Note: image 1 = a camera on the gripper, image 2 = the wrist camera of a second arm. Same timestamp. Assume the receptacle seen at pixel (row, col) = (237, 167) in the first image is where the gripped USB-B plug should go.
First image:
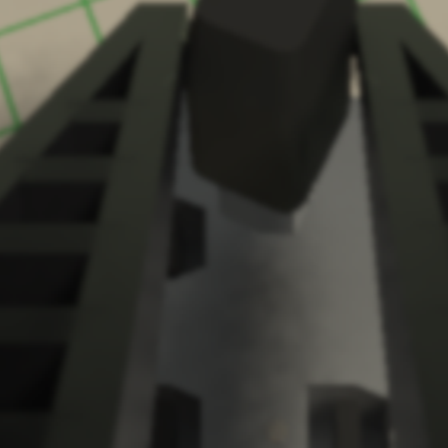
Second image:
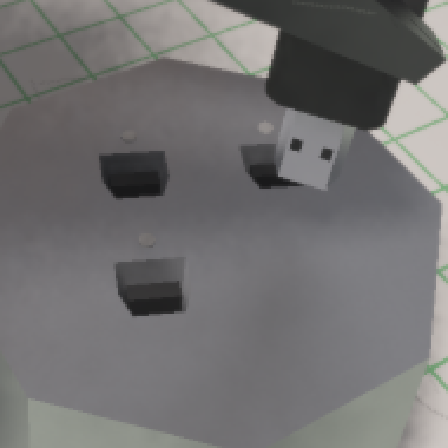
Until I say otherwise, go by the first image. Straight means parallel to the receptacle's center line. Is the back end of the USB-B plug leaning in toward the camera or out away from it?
away

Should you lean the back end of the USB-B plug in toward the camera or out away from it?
toward

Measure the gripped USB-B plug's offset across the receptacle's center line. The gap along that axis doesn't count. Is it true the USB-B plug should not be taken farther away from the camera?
No

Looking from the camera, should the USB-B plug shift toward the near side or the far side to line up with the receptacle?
Far side

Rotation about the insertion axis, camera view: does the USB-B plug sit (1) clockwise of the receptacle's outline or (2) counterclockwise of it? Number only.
1

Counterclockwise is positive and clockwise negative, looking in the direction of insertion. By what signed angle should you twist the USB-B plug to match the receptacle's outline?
+25°

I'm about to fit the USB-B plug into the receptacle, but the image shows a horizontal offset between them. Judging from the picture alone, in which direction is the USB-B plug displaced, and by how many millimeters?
Right, 10.6 mm.

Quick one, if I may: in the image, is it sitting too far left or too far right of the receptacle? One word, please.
right

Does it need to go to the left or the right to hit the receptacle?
left
